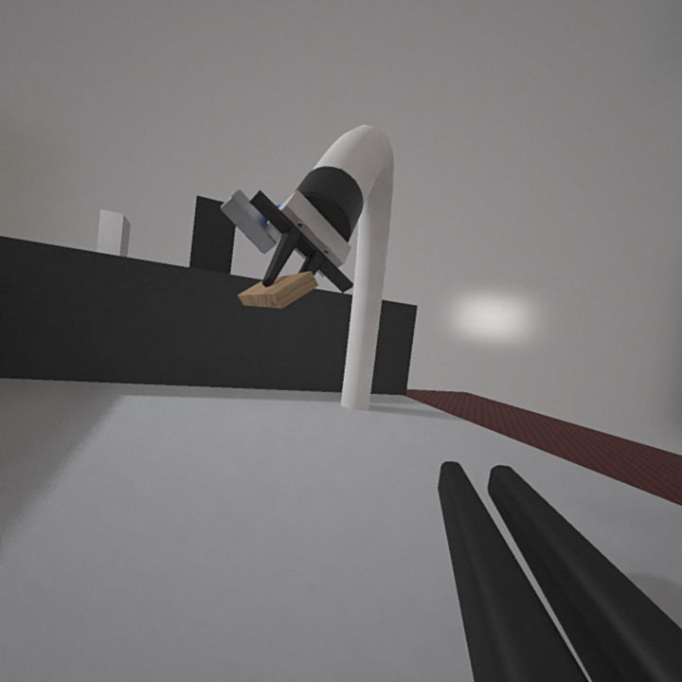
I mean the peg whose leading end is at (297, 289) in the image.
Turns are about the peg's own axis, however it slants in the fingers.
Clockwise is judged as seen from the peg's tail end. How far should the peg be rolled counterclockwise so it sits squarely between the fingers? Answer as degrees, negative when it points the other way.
-19.8
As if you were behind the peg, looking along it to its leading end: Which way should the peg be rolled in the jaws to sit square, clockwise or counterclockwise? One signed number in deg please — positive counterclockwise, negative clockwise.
-19.8
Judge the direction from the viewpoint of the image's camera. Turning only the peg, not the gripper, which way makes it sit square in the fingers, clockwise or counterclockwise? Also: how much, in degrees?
counterclockwise, 19.8 degrees
